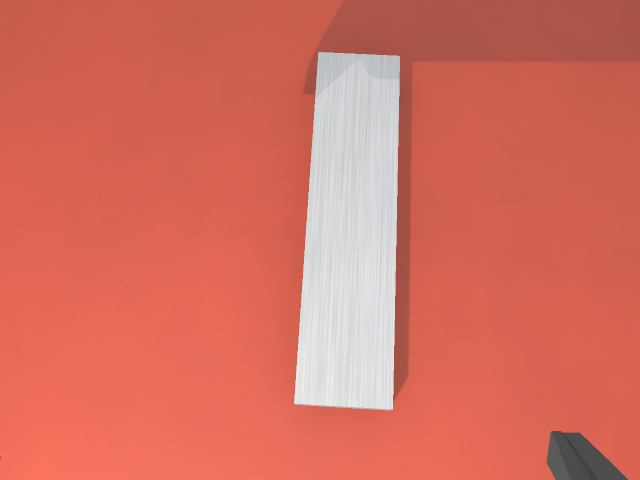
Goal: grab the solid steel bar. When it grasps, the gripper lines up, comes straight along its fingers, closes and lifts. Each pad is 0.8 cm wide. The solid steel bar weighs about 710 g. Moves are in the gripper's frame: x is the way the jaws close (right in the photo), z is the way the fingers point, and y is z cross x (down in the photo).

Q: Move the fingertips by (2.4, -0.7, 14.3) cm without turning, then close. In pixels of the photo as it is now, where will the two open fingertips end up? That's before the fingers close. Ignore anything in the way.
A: (228, 217) and (483, 218)

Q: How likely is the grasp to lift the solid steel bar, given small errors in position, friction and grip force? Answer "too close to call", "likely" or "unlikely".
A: too close to call

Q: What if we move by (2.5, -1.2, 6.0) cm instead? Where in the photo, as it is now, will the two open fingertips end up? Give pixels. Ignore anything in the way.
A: (188, 277) and (564, 279)

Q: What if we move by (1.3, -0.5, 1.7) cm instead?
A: (92, 376) and (578, 379)

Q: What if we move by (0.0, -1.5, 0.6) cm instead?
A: (3, 360) and (545, 363)
